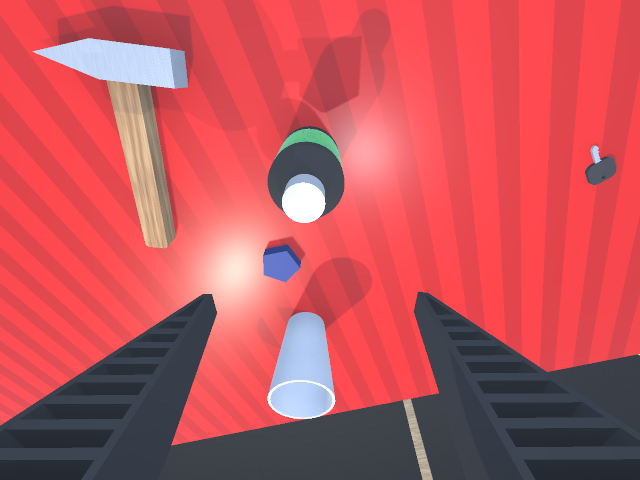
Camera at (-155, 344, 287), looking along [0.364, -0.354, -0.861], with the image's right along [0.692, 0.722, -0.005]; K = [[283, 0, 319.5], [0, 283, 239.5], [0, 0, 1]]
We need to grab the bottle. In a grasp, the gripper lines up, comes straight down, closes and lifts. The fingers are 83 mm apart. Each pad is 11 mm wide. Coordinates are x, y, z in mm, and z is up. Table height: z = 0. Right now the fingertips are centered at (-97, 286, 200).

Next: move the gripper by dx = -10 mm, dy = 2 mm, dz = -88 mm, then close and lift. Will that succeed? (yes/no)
yes
